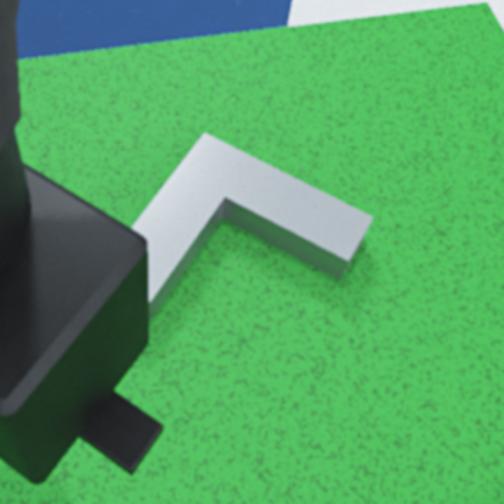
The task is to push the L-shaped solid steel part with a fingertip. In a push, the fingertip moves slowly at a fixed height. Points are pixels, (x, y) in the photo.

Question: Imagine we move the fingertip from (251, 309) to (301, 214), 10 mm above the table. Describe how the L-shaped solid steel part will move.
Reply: It slides, and turns counterclockwise by about 25° (seen from above).
